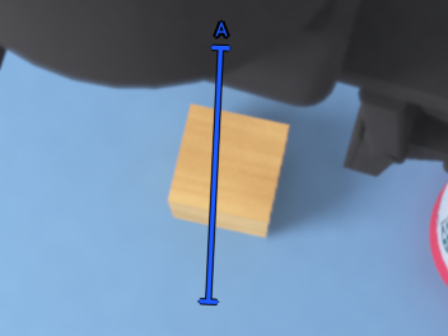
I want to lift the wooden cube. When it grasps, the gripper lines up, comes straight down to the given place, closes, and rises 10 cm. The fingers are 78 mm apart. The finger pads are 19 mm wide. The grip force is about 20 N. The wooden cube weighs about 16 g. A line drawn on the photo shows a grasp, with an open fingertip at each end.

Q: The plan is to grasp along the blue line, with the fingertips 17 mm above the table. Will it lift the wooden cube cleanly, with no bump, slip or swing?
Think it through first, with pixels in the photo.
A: Open fingertips: (208, 301) and (220, 47)
Way in: clear.
The fingers overlap it by 13 mm from their tips.
Width at the pads: 32 mm
Once gripped, the pads press on it head-on.
Weight: about 16 g
Center of mass: (229, 173), 6 mm horizontally from the middle of where it's gripped
The pads can hold that.
Answer: Yes
